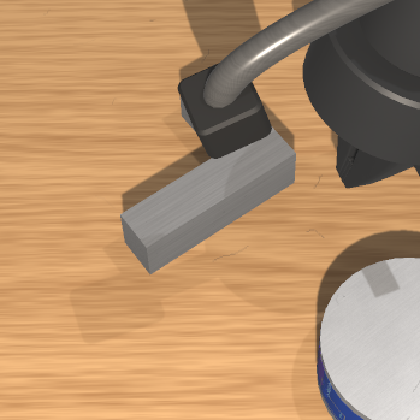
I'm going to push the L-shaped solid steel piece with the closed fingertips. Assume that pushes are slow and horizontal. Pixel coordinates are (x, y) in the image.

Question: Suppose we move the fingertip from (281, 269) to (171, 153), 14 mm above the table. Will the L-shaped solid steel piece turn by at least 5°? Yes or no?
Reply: Yes
